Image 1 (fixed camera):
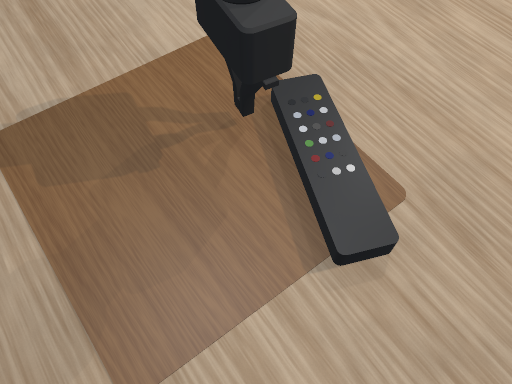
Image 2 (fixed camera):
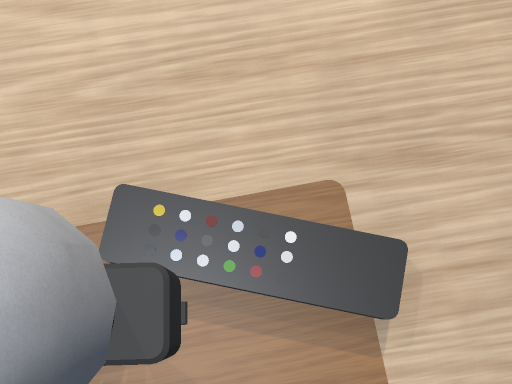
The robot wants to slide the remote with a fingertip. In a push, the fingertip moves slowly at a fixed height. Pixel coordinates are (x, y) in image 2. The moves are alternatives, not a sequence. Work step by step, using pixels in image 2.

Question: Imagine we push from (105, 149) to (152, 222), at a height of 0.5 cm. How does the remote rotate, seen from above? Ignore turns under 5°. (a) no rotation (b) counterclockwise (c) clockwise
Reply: Center of mass: (253, 251)
Looking along the push, its line passes 4.1 cm right of the center of mass.
Pushing on the right turns it counterclockwise.
Answer: b

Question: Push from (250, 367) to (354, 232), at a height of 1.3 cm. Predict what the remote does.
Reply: Center of mass: (253, 251)
Looking along the push, its line passes 4.1 cm right of the center of mass.
Pushing on the right turns it counterclockwise.
Answer: It slides, and turns counterclockwise by about 30° (seen from above).

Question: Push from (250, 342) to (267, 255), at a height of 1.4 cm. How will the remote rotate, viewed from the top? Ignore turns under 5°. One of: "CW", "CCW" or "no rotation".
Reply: Center of mass: (253, 251)
Looking along the push, its line passes 0.9 cm right of the center of mass.
Pushing on the right turns it counterclockwise.
Answer: CCW
